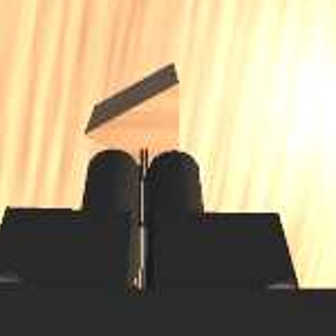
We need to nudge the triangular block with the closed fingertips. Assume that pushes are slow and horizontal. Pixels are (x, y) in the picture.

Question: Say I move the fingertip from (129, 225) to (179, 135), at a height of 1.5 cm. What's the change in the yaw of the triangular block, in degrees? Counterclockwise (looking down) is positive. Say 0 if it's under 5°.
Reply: 37

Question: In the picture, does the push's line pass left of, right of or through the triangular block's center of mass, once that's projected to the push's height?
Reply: Right of it

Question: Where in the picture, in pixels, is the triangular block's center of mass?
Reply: (147, 118)
